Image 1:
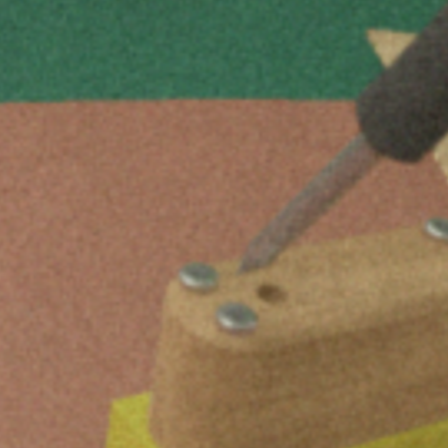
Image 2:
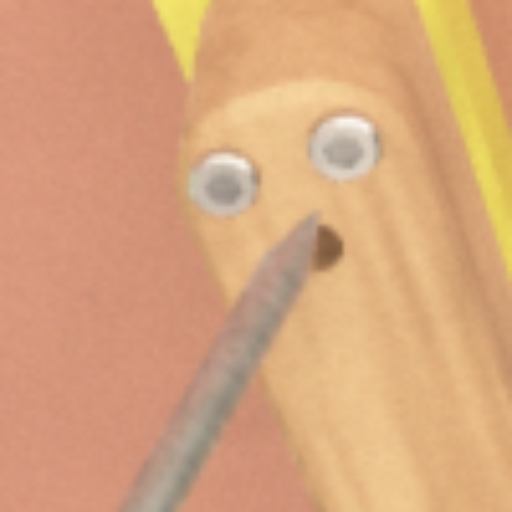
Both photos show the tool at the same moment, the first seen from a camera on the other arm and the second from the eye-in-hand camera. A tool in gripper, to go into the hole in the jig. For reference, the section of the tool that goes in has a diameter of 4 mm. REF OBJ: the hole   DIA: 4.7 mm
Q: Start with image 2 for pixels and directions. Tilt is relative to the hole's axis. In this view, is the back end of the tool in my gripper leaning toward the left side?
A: Yes
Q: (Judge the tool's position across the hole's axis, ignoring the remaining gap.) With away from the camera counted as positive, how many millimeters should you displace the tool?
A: 5 mm
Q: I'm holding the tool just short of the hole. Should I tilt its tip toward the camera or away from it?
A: Away from the camera.
